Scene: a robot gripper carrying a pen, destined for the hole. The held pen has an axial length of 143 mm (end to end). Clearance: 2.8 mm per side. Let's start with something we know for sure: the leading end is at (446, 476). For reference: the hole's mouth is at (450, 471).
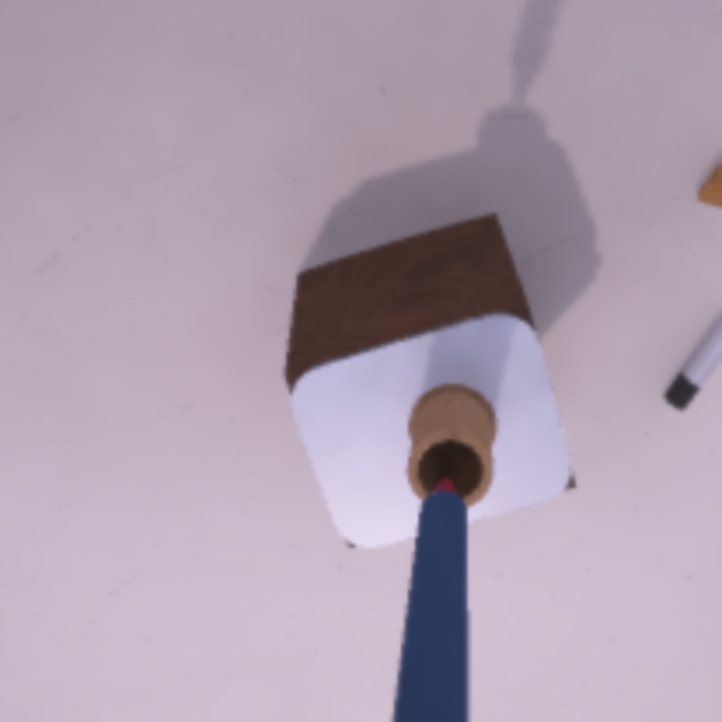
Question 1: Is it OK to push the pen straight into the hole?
Yes. It's lined up and straight, so push it straight in.

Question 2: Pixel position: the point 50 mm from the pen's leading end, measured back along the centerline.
(440, 564)

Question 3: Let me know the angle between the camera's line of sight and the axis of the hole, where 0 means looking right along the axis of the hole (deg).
18°

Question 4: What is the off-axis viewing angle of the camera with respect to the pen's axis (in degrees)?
19°

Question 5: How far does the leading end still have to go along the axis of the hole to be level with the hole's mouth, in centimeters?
Can't tell exactly at this size: roughly 0.00 to 1.10 cm. A closer look would settle it.

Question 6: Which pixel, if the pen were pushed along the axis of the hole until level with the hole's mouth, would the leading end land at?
(446, 466)
